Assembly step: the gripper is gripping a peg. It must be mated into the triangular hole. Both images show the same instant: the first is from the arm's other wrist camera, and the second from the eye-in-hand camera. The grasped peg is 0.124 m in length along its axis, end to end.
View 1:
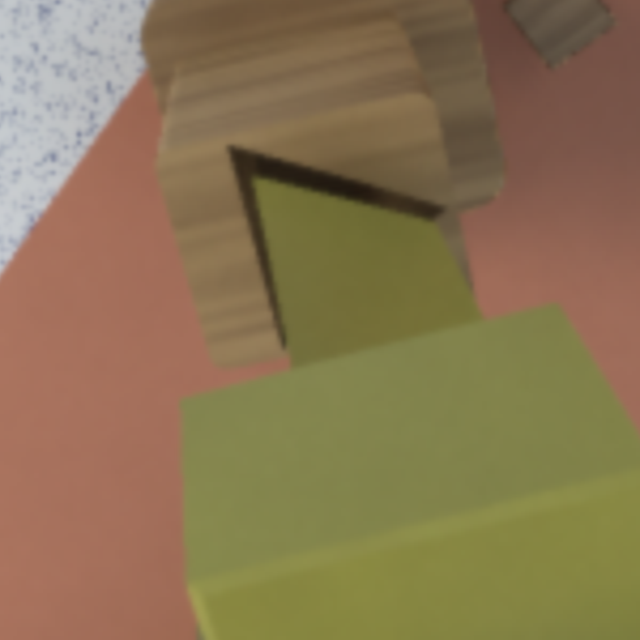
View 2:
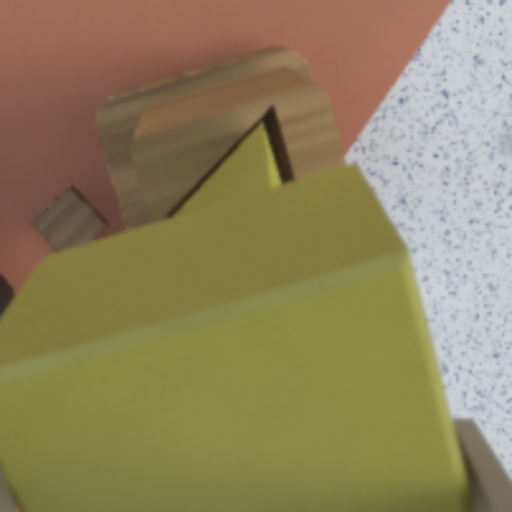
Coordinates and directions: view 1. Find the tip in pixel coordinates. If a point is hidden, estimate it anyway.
(329, 246)
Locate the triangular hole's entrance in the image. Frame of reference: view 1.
(319, 235)
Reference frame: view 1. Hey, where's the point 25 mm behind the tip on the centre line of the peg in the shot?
(347, 303)
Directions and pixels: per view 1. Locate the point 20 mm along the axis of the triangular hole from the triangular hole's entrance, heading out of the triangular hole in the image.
(323, 280)
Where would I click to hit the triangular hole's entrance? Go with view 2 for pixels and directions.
(250, 195)
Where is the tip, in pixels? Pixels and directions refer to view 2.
(244, 196)
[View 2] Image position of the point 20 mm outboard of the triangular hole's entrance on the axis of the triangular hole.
(257, 216)
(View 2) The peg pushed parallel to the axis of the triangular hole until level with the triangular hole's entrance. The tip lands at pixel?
(243, 193)
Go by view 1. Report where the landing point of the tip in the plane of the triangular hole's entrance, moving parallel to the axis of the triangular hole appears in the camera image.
(328, 239)
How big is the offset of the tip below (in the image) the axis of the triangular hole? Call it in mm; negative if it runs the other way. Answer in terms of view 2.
-0.6
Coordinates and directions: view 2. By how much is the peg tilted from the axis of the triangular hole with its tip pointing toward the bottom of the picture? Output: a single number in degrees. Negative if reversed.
-1.3
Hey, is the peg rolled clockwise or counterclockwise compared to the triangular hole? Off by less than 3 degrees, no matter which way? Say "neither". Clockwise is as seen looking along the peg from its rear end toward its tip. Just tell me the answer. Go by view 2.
neither
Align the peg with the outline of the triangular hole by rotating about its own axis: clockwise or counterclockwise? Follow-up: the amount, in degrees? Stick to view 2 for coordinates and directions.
1.2 degrees clockwise
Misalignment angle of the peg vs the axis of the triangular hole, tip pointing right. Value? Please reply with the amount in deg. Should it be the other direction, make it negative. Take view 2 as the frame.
3.5
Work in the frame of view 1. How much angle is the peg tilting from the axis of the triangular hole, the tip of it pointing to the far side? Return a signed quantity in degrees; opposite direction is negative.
0.7
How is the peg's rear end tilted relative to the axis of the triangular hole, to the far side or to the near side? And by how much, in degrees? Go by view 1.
0.7 degrees to the near side
